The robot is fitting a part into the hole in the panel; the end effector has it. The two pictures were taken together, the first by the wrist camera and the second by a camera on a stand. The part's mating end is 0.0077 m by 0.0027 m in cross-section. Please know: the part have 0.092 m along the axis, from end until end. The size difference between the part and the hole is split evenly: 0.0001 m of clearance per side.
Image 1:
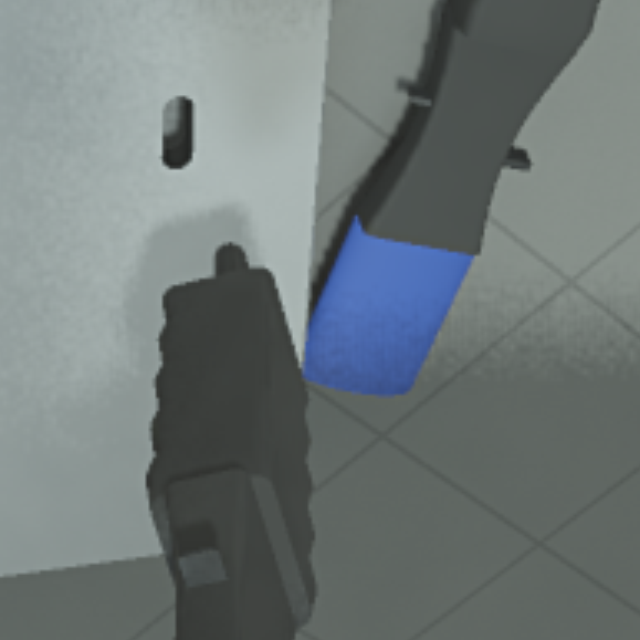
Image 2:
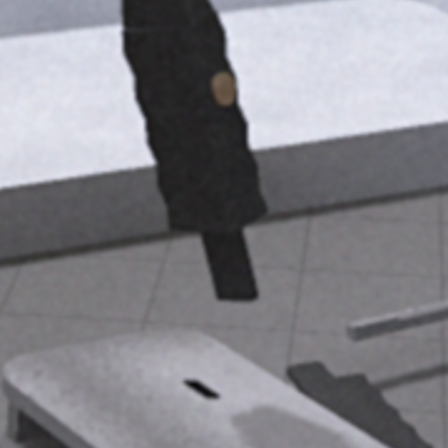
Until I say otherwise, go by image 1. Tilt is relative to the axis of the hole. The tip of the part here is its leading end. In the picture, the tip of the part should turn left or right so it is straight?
left
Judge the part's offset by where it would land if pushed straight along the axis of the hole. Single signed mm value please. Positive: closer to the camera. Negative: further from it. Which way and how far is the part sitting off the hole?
-4.7
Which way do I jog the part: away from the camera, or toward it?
toward
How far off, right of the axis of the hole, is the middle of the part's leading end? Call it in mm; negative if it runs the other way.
0.1
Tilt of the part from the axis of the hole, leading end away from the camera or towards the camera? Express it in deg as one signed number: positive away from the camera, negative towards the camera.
16
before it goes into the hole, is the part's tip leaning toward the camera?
no
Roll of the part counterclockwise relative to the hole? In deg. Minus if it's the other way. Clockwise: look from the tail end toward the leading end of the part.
16
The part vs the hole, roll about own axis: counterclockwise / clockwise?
counterclockwise
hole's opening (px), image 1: [178, 133]
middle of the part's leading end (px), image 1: [237, 280]
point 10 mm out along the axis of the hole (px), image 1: [203, 196]
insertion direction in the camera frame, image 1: [-0.20, -0.61, 0.77]
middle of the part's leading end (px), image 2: [238, 298]
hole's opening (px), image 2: [201, 389]
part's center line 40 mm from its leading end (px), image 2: [174, 44]
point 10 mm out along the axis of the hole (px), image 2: [207, 329]
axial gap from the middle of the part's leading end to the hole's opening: 16.6 mm
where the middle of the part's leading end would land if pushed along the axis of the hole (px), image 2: [227, 398]
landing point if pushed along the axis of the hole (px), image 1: [194, 171]
